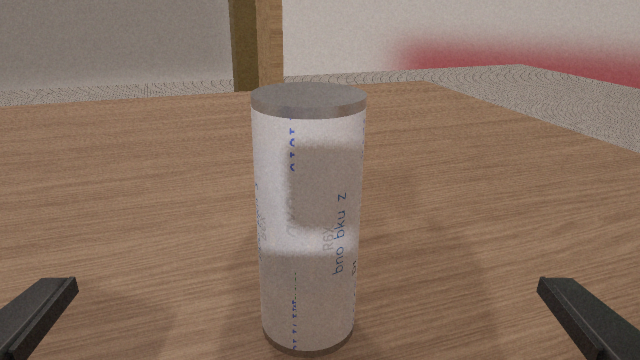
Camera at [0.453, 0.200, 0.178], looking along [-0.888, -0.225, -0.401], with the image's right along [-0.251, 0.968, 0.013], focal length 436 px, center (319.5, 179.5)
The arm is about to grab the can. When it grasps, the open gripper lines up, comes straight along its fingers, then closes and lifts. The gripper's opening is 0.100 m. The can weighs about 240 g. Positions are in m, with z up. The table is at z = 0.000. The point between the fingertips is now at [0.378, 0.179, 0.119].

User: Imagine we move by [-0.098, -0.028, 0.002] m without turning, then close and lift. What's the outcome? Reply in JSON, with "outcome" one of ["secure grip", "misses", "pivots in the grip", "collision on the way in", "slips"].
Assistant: {"outcome": "slips"}

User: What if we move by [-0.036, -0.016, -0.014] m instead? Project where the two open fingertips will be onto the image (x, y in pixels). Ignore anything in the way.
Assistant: [130, 243] and [450, 244]
